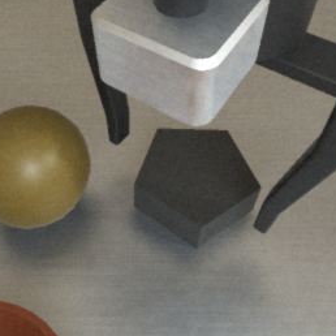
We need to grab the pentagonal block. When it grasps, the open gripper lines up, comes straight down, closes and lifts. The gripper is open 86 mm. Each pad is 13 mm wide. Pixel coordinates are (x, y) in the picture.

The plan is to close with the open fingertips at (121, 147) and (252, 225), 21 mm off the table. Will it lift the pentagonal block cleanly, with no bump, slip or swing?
Yes
